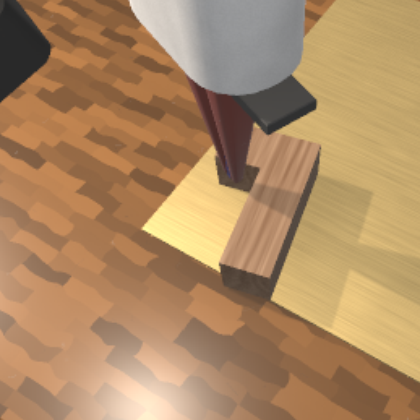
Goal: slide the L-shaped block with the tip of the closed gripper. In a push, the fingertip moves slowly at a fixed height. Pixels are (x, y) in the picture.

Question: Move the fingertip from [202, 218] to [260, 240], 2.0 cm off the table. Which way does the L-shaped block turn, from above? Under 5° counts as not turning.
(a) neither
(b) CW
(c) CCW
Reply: c
